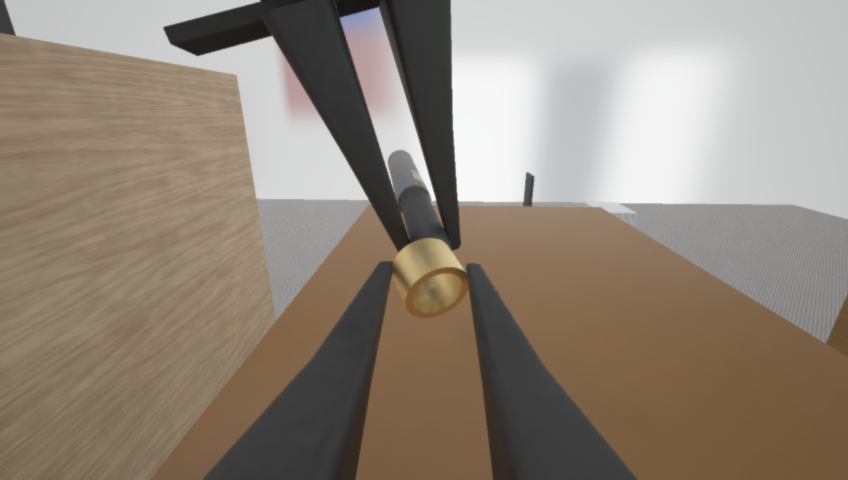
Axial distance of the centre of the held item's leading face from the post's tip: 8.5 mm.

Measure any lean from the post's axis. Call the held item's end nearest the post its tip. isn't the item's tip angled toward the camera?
yes

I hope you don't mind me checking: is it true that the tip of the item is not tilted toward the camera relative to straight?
No

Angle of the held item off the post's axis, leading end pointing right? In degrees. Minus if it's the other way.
-9

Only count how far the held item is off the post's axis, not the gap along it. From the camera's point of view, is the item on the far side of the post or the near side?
The near side

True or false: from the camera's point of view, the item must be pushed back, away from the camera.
True

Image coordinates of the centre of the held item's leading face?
(421, 263)

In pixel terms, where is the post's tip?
(433, 254)

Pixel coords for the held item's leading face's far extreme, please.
(427, 283)

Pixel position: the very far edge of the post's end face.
(437, 267)

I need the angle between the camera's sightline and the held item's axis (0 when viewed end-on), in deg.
46°

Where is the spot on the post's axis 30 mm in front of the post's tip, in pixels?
(448, 294)

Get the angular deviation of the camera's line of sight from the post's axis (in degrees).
30°

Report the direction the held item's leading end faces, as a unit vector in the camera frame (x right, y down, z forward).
[-0.36, -0.58, 0.73]

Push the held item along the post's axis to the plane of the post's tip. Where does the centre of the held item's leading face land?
(418, 253)

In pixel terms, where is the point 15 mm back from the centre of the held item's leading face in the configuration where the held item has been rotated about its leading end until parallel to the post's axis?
(427, 283)

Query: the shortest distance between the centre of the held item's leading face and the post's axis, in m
0.0065 m
